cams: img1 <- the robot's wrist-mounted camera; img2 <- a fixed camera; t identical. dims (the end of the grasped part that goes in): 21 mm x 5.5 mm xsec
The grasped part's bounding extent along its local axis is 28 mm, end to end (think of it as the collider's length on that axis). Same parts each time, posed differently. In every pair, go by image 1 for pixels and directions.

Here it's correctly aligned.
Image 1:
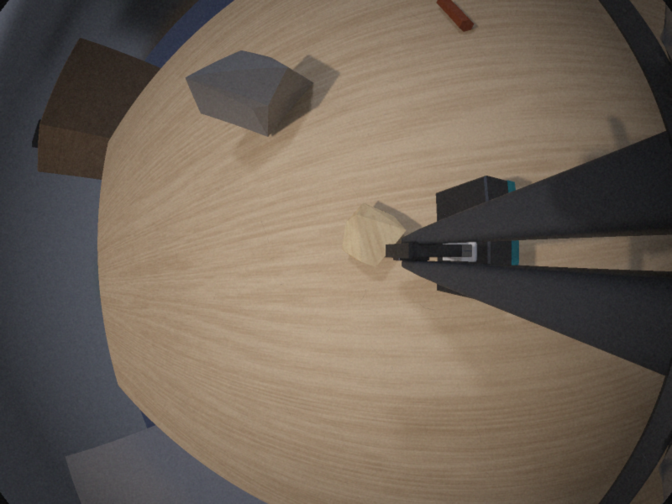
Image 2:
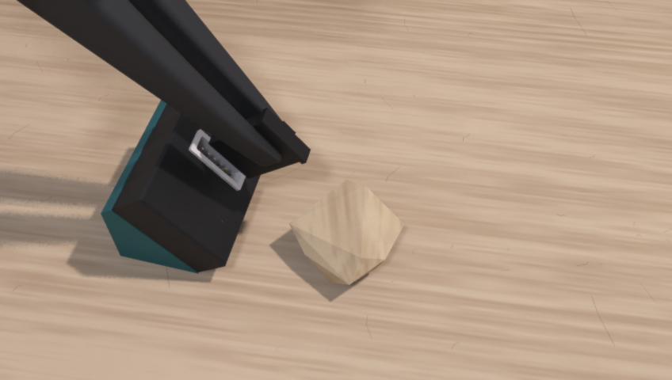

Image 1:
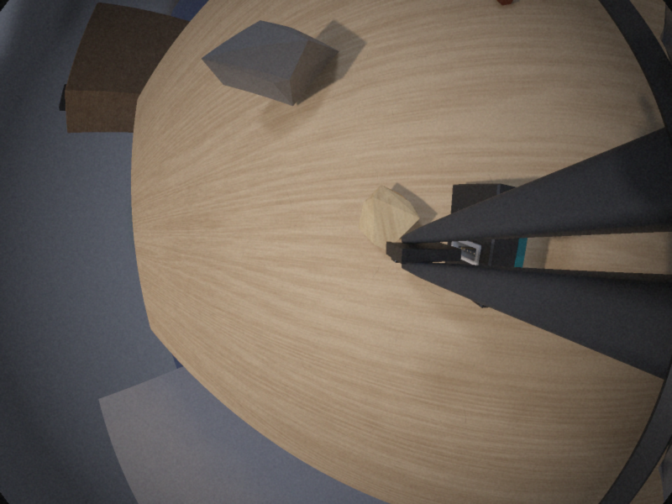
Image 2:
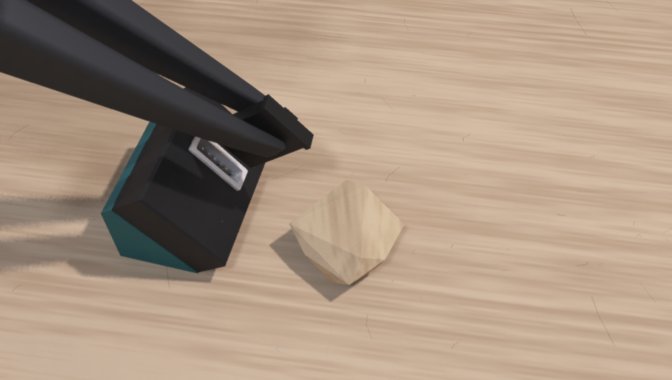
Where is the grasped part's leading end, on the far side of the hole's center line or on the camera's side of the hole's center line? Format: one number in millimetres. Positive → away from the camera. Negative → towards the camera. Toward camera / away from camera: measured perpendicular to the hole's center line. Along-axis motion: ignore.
-3.8
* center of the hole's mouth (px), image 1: [463, 249]
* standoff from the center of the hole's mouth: 10.3 mm

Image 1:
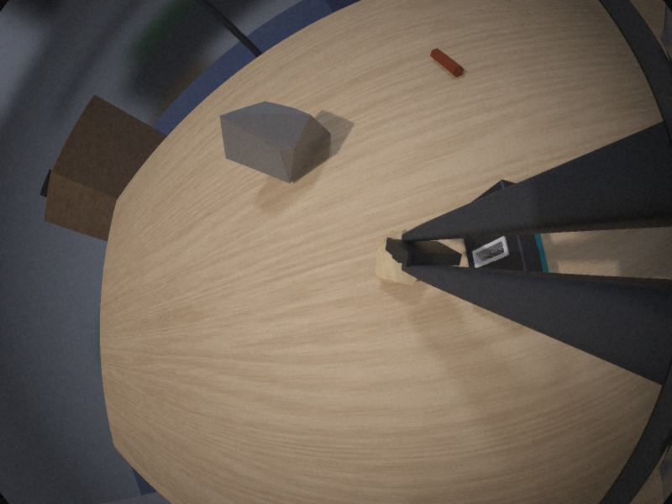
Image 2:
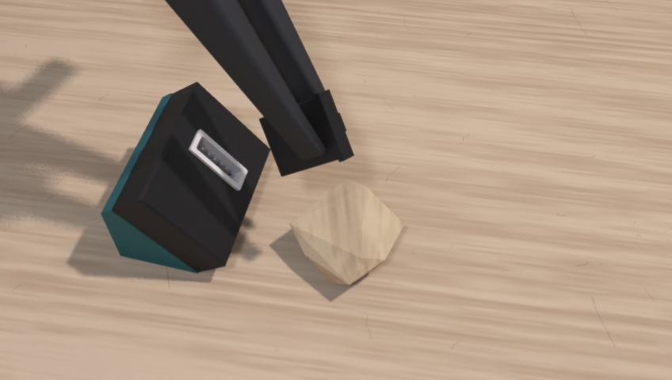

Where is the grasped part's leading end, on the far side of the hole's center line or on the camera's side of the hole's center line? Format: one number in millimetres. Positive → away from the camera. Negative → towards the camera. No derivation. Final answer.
2.0
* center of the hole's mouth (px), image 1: [488, 253]
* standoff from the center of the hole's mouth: 26.3 mm

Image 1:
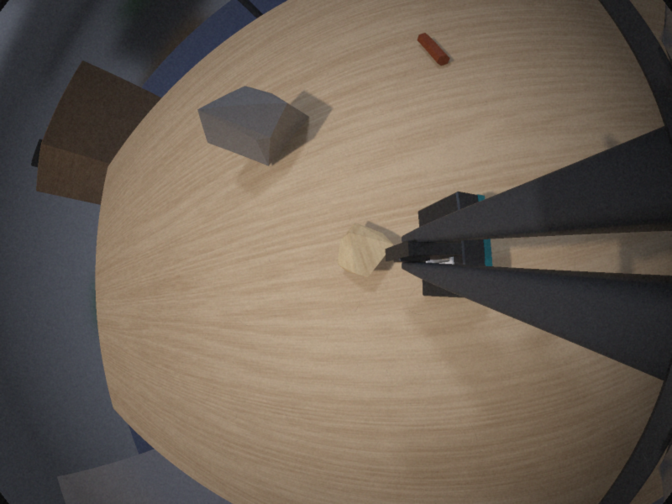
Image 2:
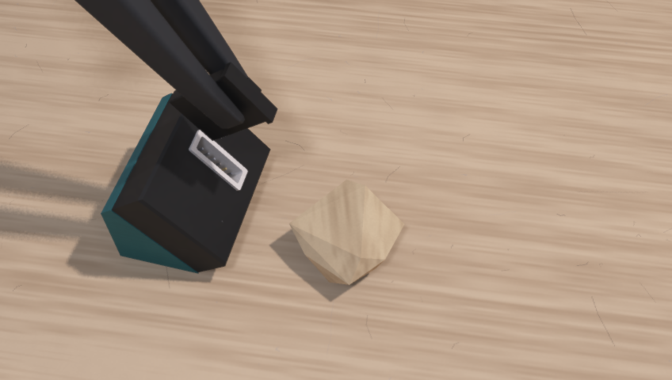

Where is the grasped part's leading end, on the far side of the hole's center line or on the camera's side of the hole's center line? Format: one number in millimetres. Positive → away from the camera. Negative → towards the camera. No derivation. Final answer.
-21.3
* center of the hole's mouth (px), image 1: [437, 257]
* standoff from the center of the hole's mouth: 9.6 mm

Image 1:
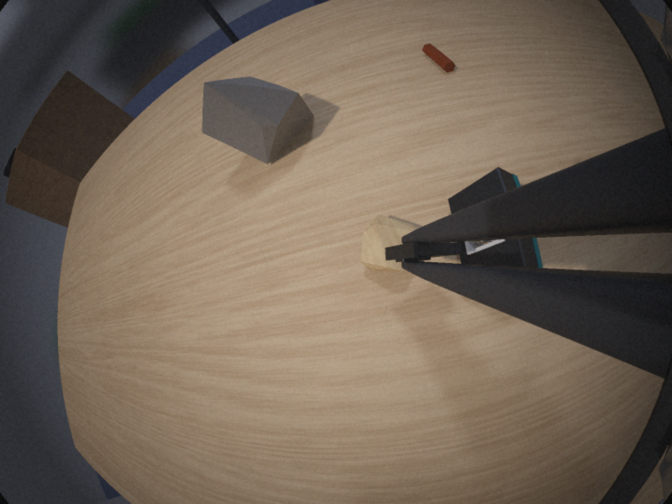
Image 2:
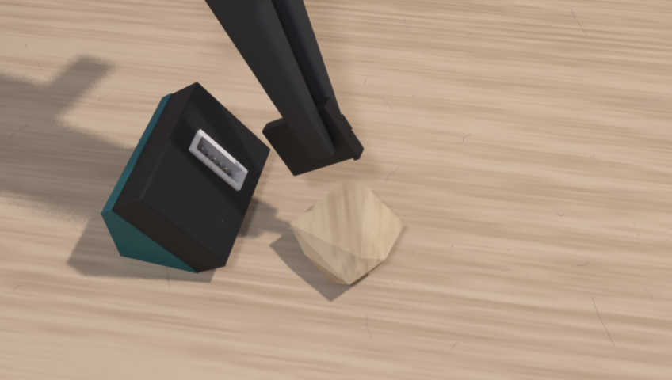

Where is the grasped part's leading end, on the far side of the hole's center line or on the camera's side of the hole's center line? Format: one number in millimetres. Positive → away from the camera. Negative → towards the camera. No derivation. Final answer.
6.1
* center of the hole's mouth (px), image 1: [483, 239]
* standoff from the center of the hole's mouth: 21.1 mm
